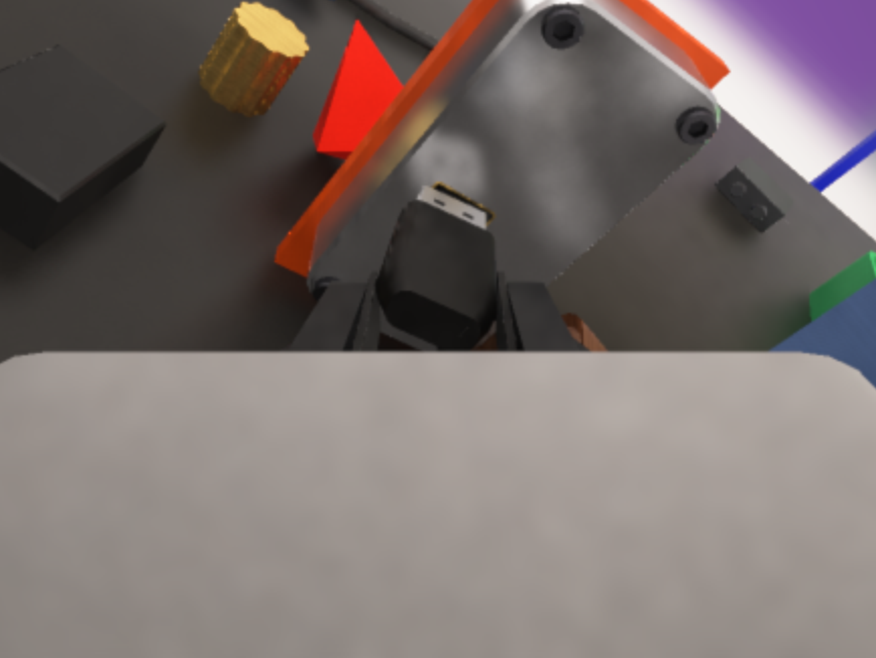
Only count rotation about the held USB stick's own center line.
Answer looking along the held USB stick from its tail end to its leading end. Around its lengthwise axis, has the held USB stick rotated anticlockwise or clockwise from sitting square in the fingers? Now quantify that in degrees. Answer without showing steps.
clockwise, 25.2°
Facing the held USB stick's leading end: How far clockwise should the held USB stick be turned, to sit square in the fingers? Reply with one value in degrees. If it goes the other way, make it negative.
25.2
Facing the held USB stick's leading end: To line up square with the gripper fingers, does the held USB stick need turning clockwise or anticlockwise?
clockwise
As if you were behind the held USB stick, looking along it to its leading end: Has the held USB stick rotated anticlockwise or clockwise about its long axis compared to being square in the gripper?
clockwise
